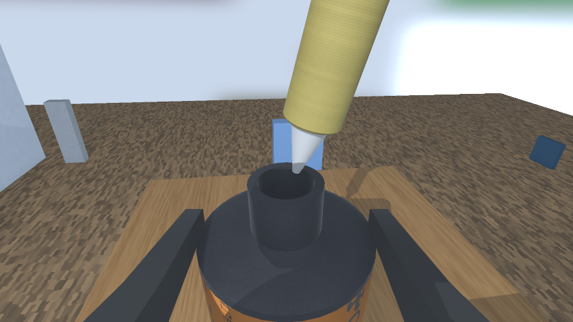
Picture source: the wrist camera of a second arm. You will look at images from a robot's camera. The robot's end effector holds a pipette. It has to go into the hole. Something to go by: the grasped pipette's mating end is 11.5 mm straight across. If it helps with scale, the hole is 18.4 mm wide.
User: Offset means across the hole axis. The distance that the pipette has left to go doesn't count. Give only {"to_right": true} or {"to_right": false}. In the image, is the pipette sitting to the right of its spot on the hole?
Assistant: {"to_right": true}

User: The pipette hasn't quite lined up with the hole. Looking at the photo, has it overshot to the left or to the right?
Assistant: It has overshot to the right.

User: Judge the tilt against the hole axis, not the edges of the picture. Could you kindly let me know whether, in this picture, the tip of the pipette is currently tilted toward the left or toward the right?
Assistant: The tip is tilted toward the left.

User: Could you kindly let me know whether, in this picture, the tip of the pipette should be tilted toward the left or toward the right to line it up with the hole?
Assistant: The tip should be tilted toward the right.

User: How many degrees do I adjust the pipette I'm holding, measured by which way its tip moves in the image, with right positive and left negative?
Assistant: 14.1°

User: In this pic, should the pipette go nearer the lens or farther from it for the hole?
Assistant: Farther

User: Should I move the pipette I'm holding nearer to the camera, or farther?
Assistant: I should move it farther.
